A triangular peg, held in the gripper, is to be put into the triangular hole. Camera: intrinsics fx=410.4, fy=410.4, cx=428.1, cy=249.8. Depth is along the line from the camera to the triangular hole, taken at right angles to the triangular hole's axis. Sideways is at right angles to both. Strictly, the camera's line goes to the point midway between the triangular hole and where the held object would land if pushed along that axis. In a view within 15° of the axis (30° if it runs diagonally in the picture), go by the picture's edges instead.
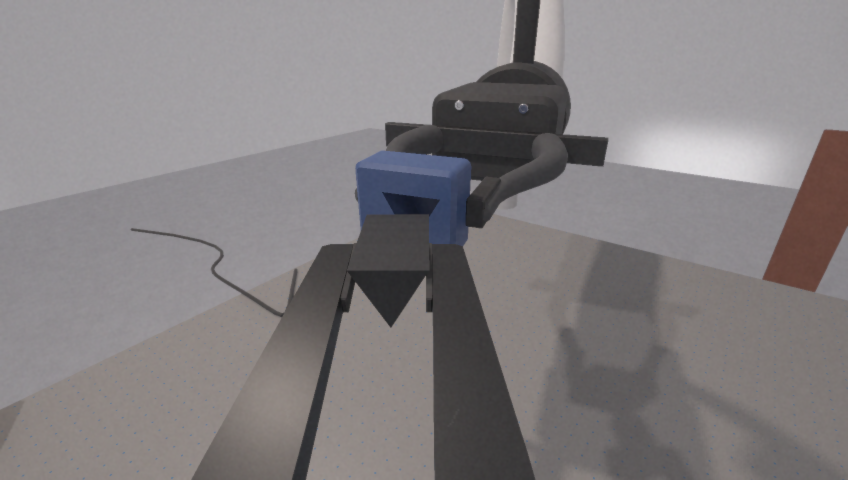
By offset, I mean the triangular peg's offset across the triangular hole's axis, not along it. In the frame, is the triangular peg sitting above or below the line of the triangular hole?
Below
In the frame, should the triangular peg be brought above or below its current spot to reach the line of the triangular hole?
Above
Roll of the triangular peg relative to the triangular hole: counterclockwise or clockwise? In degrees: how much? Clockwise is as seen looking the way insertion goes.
0°
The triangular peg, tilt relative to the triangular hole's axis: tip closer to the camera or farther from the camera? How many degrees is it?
Farther, 15°
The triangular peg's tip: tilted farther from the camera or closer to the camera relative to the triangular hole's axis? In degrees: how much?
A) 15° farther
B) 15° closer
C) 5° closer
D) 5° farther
A
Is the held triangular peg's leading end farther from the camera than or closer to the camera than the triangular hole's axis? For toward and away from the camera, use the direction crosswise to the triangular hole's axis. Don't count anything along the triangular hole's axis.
Closer
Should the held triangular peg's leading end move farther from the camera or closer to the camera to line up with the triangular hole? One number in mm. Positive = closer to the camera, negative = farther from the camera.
-1
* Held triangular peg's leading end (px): (398, 230)
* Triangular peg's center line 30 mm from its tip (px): (389, 287)
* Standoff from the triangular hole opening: 13 mm
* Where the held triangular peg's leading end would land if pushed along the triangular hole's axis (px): (416, 214)
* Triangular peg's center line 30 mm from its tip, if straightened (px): (341, 284)
